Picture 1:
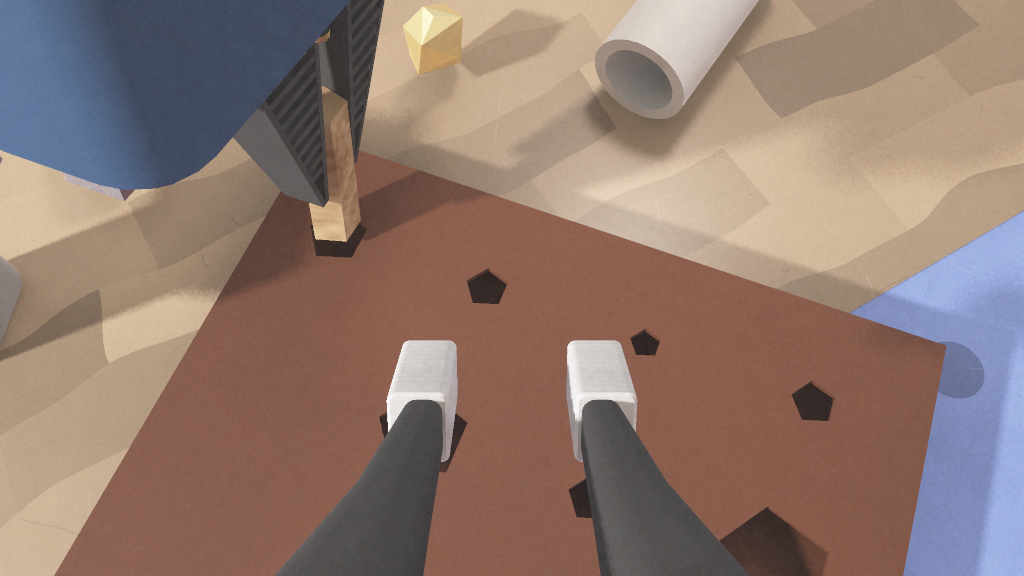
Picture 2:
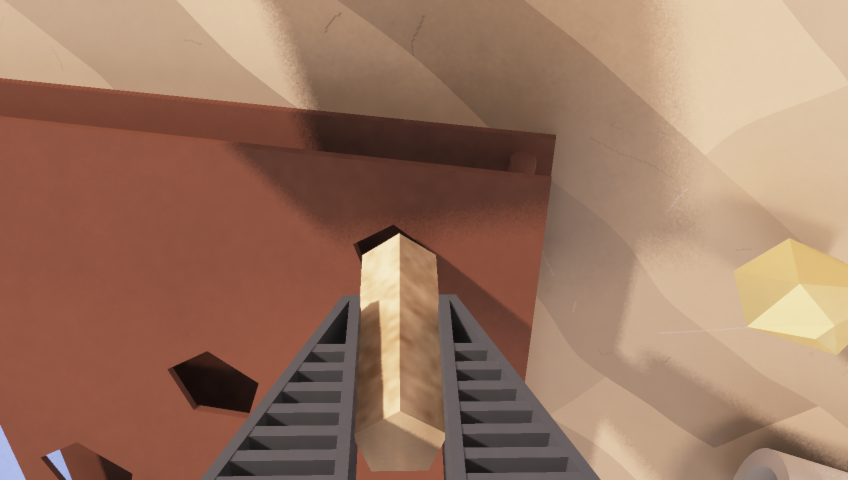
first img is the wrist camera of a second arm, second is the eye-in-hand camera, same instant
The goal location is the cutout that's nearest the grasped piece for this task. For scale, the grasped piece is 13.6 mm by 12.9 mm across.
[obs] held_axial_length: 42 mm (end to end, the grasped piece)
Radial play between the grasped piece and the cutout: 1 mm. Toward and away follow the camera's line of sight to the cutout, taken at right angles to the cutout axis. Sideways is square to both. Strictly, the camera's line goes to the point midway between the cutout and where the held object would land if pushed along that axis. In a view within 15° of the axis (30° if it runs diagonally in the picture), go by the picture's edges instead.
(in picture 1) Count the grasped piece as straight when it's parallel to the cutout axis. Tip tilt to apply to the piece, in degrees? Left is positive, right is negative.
-8°
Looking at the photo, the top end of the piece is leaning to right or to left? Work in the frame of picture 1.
right
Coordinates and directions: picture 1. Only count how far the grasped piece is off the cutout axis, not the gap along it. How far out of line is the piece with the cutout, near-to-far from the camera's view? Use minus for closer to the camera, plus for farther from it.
+2.0 mm
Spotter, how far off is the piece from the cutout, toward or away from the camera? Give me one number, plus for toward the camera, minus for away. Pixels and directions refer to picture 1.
-2.0 mm
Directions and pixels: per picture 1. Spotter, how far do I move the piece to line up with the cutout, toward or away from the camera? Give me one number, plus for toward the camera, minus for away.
+2.0 mm
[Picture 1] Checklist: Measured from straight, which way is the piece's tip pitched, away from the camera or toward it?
The tip is pitched 10° toward the camera.
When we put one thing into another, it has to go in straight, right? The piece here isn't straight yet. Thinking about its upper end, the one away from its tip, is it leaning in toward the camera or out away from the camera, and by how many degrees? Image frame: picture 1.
Out away from the camera, 10 degrees.
